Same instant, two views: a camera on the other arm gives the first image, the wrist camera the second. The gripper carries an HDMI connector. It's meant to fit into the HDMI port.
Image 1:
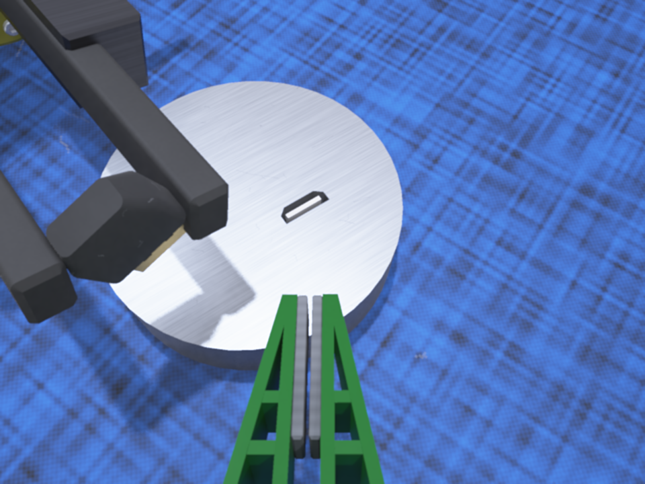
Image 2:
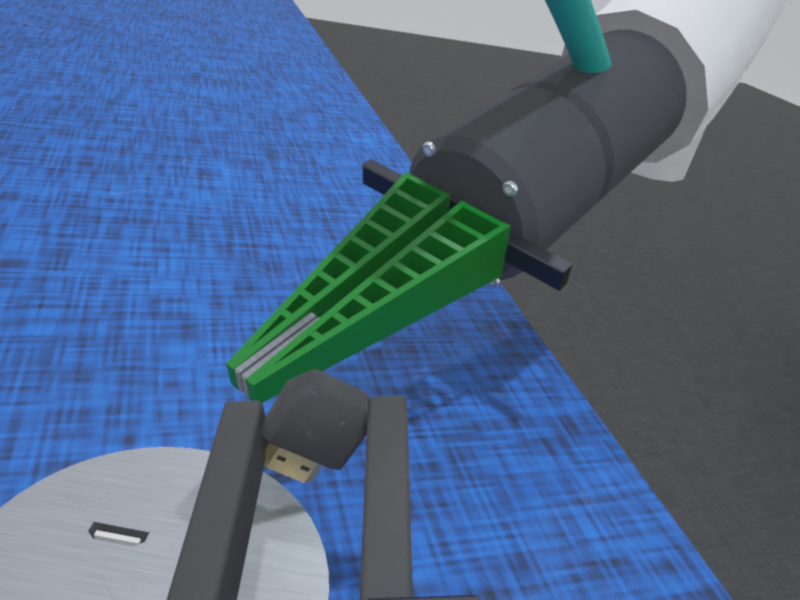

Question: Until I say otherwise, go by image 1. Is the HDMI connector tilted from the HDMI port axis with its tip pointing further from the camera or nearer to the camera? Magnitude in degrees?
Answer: Further, 13 deg
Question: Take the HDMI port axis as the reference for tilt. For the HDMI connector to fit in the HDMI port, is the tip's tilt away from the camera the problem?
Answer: Yes
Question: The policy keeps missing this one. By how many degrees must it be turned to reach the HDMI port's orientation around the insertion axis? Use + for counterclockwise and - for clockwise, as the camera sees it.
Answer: -5°
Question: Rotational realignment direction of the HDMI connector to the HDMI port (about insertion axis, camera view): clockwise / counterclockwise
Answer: clockwise
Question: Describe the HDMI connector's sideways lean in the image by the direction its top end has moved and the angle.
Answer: Left, 17°
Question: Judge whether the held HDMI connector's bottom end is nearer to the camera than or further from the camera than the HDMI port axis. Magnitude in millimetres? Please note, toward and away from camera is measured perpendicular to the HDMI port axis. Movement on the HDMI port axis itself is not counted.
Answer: Nearer, 17.3 mm
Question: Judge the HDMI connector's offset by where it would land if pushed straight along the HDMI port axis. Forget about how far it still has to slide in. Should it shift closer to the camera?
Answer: No
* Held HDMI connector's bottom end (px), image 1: [161, 242]
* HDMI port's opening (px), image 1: [303, 205]
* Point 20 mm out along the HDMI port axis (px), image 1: [302, 165]
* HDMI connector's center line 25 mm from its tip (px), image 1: [89, 219]
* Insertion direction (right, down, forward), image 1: [-0.02, 0.45, 0.90]
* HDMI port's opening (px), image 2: [117, 534]
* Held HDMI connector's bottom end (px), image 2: [286, 469]
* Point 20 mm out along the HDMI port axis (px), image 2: [114, 479]
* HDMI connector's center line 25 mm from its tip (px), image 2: [336, 394]
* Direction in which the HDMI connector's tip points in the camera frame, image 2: [-0.52, 0.77, 0.38]
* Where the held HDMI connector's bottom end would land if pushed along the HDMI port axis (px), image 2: [275, 546]
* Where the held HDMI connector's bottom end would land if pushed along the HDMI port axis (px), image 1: [188, 291]
